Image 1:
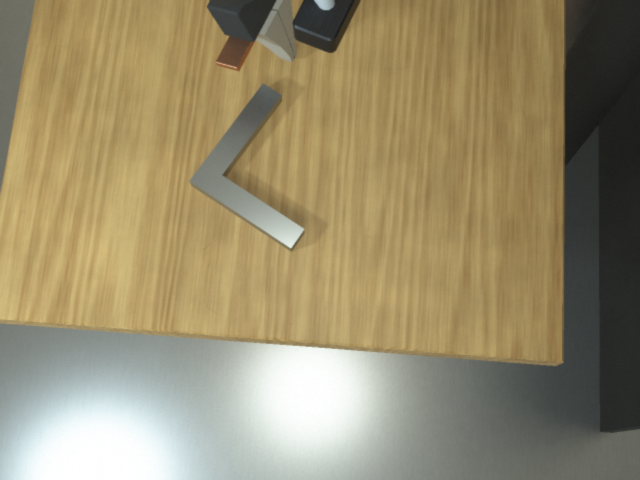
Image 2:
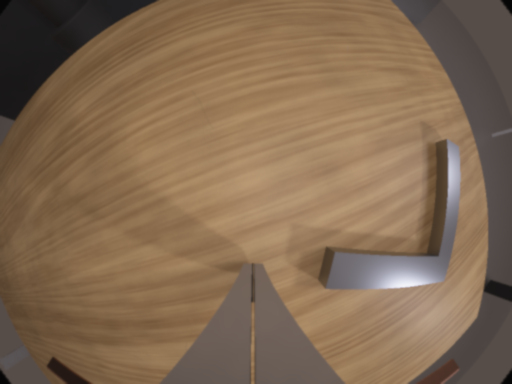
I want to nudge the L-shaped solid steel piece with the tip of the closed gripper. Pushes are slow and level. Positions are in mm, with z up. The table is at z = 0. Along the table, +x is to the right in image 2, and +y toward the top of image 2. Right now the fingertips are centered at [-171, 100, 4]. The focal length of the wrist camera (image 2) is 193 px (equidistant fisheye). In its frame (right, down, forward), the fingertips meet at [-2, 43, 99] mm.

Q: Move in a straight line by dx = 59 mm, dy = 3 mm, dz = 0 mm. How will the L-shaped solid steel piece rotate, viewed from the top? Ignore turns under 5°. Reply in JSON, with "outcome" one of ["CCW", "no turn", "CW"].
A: {"outcome": "no turn"}

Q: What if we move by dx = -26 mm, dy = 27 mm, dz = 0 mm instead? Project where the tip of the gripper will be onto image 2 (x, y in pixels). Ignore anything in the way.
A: [204, 223]
